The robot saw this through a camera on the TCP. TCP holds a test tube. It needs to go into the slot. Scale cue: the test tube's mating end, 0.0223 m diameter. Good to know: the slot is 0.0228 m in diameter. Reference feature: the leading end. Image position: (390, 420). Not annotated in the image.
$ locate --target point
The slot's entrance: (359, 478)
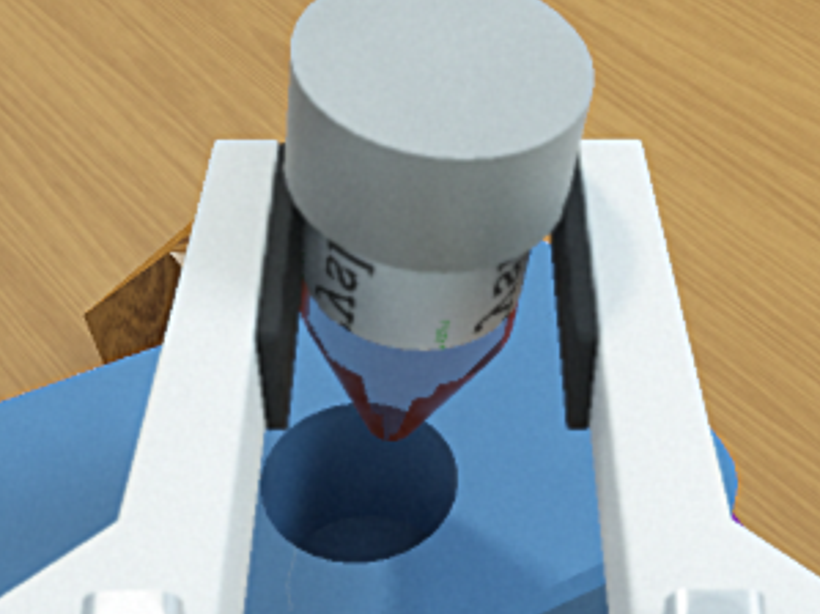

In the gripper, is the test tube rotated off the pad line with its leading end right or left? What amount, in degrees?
6 degrees left

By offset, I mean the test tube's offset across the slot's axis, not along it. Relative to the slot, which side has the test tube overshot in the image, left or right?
Right

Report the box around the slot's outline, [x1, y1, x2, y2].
[260, 402, 457, 563]

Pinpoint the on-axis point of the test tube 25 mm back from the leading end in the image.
(412, 267)

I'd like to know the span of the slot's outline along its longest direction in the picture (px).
198

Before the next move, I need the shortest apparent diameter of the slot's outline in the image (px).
159

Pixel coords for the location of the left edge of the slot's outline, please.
(260, 484)

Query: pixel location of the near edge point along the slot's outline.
(362, 563)

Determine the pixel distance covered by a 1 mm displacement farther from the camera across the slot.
7.0

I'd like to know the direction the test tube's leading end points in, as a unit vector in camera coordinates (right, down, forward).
[-0.12, 0.72, 0.68]

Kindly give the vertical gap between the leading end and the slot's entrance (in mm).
8.4

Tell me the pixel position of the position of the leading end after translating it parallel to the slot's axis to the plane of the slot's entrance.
(392, 467)

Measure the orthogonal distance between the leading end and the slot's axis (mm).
4.0
